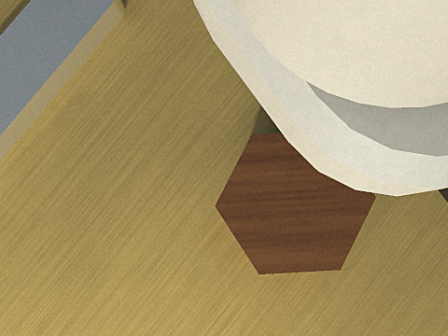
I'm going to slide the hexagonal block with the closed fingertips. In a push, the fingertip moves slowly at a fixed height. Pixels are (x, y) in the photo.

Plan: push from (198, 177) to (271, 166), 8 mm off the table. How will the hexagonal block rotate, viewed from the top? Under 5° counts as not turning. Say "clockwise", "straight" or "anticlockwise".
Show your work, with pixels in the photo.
In the photo, it goes mostly right.
The center of mass is at (293, 204).
The push's line passes above the center of mass.
Pushing right, above the center of mass, turns it clockwise.
Answer: clockwise
